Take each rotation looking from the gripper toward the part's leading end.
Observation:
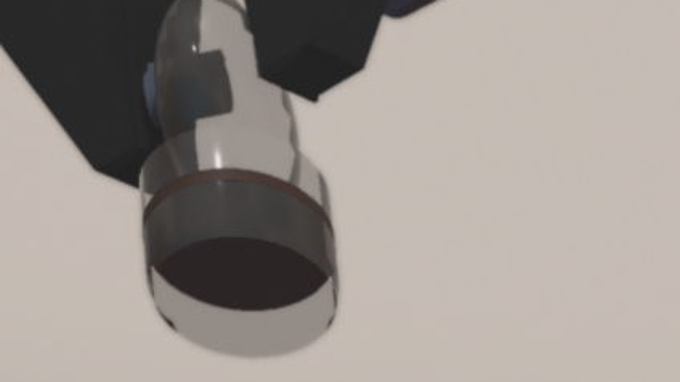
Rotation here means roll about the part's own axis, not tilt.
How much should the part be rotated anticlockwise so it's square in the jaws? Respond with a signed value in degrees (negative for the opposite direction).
-29.1
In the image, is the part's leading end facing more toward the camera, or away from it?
Toward
